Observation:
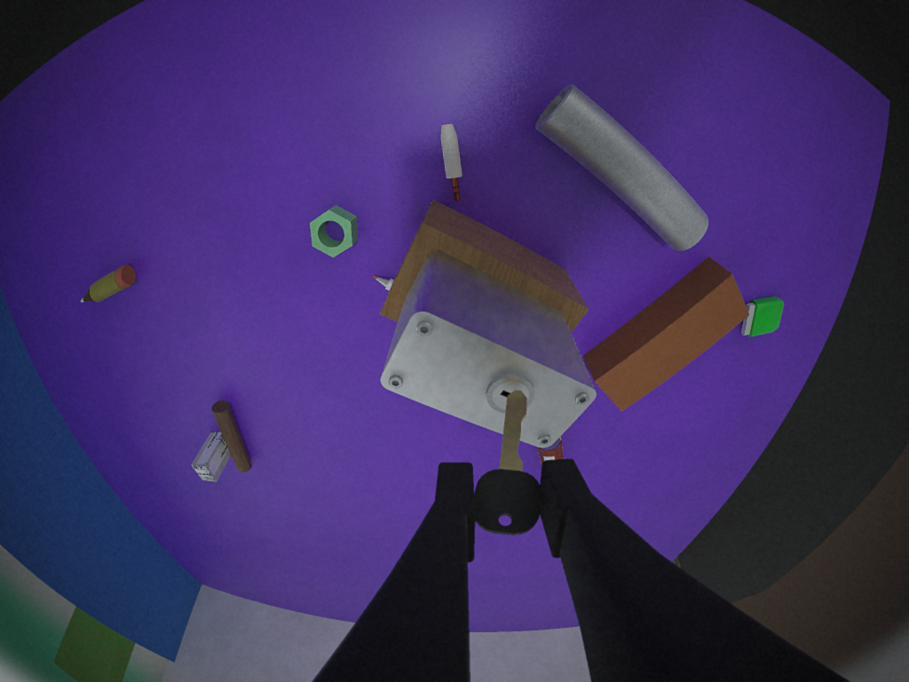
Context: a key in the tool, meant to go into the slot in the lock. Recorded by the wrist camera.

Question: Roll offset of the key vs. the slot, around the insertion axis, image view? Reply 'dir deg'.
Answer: ccw 28

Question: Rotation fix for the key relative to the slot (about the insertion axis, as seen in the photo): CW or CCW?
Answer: CW

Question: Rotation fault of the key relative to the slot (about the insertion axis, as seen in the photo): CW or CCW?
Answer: CCW

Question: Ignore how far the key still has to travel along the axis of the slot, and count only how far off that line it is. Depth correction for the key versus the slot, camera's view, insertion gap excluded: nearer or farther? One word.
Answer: farther

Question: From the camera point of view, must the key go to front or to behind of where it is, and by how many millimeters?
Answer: To behind, 3.4 mm

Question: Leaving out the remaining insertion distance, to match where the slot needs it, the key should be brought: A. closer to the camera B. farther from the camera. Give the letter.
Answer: B

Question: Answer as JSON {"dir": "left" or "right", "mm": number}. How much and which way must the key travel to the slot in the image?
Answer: {"dir": "left", "mm": 2.8}

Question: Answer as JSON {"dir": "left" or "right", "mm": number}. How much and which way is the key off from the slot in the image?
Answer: {"dir": "right", "mm": 2.8}

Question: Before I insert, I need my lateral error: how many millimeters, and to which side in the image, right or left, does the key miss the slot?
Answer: 2.8 mm, right

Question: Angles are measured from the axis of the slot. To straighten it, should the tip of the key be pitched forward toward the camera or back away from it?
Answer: The tip should be pitched back away from the camera.

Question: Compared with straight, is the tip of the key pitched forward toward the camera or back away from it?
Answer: The tip is pitched forward toward the camera.

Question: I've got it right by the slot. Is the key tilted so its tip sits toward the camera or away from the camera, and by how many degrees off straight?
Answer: Tip toward the camera, 14°

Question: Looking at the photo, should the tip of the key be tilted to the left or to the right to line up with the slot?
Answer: To the left.
